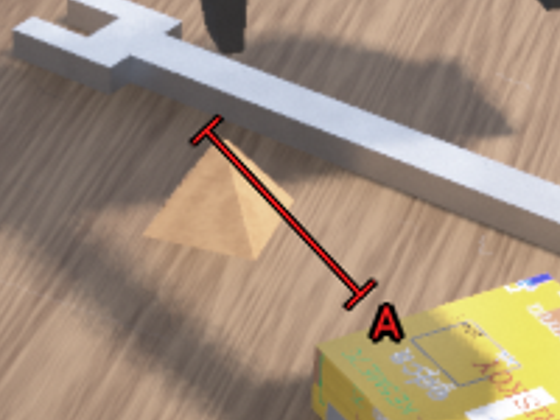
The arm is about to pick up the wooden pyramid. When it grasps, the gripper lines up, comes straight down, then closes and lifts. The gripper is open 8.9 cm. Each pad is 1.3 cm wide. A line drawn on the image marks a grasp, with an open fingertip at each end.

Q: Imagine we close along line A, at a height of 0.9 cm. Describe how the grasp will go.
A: It slips out of the fingers as they lift.
